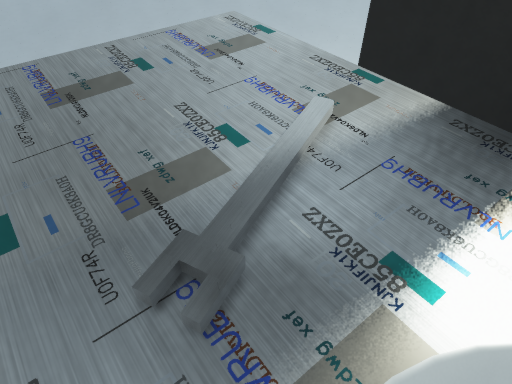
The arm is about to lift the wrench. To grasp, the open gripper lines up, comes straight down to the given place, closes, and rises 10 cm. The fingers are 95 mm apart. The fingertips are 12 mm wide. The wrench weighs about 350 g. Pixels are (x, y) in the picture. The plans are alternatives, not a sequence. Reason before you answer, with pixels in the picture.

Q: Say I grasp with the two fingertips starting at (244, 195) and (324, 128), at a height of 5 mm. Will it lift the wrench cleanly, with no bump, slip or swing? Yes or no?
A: Way in: a finger hits the wrench at (320, 121).
Answer: No

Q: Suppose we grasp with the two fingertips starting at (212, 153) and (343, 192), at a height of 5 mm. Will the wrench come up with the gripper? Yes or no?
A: Way in: clear.
The fingers overlap it by 6 mm from their tips.
Width at the pads: 17 mm
Once gripped, the pads press on it head-on.
Weight: about 350 g
Center of mass: (261, 185), 17 mm horizontally from the middle of where it's gripped
The pads can hold that.
Answer: Yes

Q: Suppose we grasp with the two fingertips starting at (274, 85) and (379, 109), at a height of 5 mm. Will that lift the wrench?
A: Way in: clear.
Between the pads: nothing. They close 5 mm to the side of it.
Answer: No

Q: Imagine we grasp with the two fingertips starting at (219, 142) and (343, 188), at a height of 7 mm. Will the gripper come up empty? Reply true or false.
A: Way in: clear.
The fingers overlap it by 3 mm from their tips.
Width at the pads: 17 mm
Once gripped, the pads press on it head-on.
Weight: about 350 g
Center of mass: (261, 185), 23 mm horizontally from the middle of where it's gripped
The pads can hold that.
Answer: false

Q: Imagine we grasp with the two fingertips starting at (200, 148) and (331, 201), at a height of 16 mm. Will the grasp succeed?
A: Way in: clear.
Between the pads: nothing. They close 6 mm short of it.
Answer: No.
